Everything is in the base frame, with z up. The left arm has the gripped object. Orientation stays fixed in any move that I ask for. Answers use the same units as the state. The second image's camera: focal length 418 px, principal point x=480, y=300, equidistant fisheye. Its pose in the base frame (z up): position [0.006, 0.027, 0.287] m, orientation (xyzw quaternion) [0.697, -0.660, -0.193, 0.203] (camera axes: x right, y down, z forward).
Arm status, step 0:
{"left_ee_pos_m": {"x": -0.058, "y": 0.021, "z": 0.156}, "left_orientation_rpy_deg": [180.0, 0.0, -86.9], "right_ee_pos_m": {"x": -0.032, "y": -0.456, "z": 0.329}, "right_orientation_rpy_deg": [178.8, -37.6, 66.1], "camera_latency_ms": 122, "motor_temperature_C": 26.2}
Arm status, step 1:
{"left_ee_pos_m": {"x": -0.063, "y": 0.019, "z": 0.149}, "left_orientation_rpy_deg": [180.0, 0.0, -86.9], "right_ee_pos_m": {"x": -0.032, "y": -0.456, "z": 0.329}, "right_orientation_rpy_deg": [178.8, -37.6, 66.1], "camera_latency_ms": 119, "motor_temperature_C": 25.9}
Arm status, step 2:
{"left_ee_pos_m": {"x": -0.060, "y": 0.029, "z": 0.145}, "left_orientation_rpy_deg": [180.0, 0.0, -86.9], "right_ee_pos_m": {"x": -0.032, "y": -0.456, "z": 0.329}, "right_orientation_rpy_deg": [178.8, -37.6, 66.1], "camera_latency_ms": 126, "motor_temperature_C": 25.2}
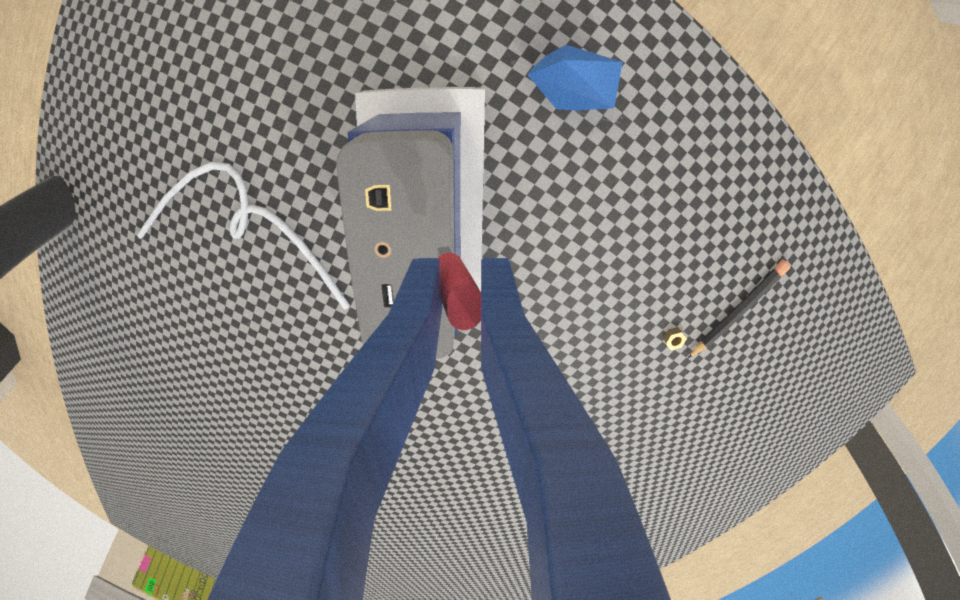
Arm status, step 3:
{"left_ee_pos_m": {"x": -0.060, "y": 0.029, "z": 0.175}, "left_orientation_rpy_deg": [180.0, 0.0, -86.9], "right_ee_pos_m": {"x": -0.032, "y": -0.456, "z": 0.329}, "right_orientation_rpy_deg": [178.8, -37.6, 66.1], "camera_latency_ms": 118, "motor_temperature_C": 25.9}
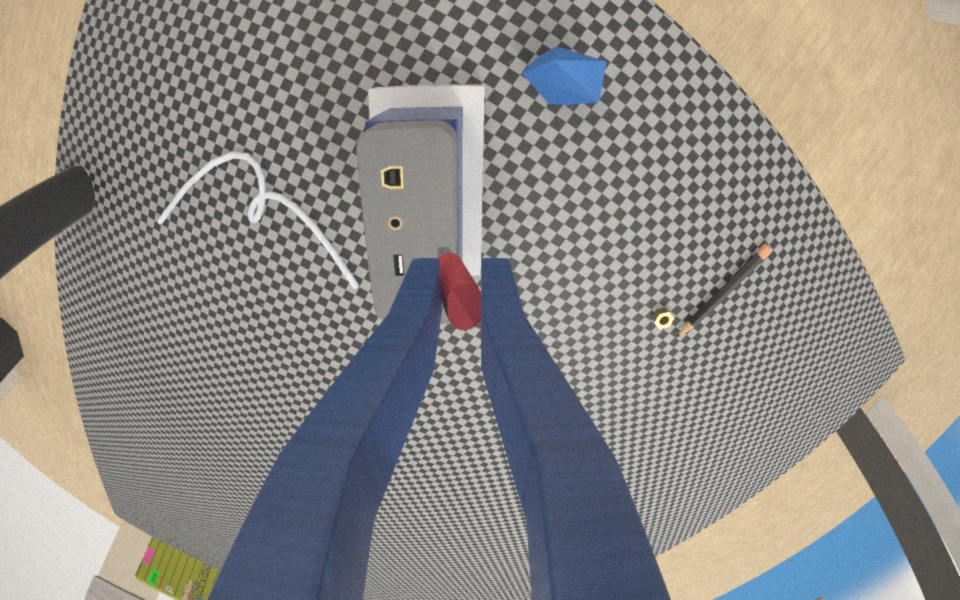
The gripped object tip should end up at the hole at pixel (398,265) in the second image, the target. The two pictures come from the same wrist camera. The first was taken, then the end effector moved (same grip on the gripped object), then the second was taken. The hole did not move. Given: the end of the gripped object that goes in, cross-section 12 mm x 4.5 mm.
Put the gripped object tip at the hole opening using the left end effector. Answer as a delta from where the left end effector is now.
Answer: {"x": -0.027, "y": 0.026, "z": -0.046}
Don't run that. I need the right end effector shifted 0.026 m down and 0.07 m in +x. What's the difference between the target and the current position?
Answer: {"x": 0.070, "y": 0.000, "z": -0.026}
